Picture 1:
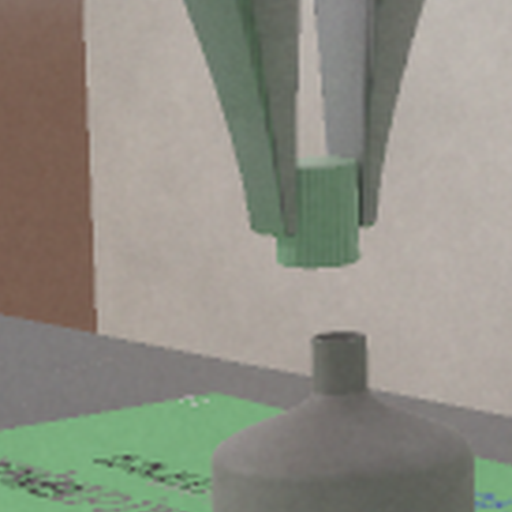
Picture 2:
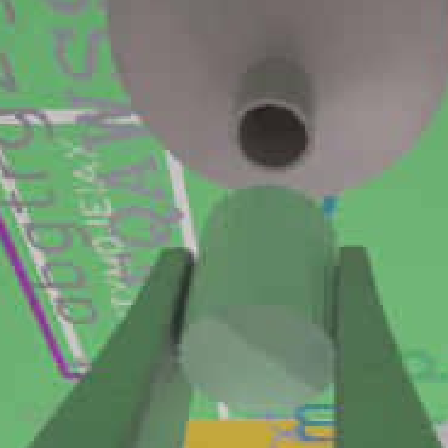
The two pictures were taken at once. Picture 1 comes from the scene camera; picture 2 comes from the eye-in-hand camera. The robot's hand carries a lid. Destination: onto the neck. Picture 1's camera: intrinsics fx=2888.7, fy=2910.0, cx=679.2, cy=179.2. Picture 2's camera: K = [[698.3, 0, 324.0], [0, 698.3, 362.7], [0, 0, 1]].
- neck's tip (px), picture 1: (338, 336)
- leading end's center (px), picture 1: (318, 261)
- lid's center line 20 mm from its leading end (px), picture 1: (315, 166)
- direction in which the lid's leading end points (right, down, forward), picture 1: [0.02, 0.99, 0.15]
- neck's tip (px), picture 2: (272, 137)
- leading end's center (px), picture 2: (269, 242)
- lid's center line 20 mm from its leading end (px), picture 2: (259, 356)
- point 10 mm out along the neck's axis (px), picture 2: (266, 179)
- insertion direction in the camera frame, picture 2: [0.02, -0.74, 0.67]
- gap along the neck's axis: 15 mm
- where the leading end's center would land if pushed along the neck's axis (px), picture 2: (277, 175)
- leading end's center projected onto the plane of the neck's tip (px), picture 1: (321, 333)
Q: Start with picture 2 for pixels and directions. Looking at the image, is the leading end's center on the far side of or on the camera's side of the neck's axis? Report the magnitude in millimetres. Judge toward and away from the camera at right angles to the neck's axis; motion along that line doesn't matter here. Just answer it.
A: far side, 6 mm
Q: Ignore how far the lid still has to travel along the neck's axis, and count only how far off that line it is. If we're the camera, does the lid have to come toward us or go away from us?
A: toward us
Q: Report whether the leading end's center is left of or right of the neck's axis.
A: right
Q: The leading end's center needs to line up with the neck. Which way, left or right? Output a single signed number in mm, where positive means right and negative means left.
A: -1
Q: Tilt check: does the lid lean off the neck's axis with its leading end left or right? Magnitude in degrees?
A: left, 0.6 deg
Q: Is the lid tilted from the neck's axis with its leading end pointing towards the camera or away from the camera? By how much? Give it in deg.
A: away, 0.9 deg
